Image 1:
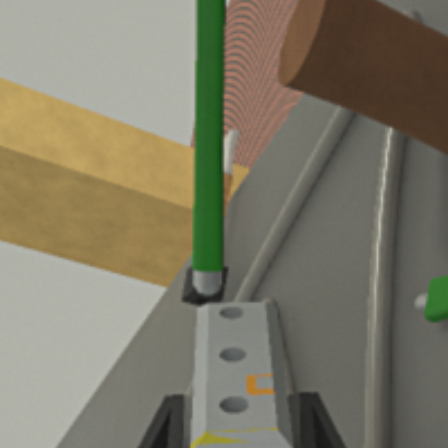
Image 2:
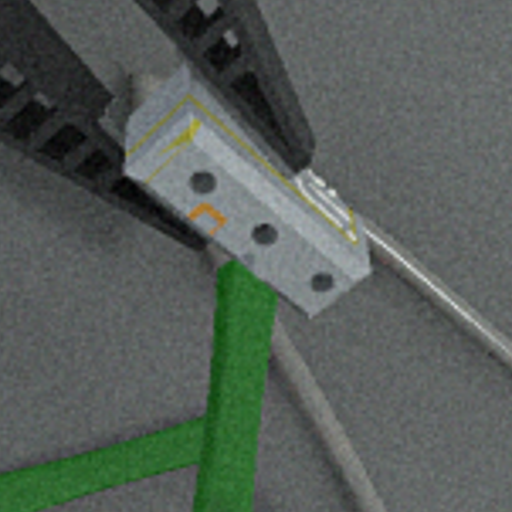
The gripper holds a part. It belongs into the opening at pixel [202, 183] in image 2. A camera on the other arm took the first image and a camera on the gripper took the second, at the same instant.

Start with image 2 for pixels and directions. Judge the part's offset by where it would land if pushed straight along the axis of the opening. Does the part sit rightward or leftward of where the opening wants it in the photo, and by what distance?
Rightward, 7 mm

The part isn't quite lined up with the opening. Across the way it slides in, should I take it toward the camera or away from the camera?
toward

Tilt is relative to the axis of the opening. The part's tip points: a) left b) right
b

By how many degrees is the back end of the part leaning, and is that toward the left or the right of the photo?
6°, toward the left.
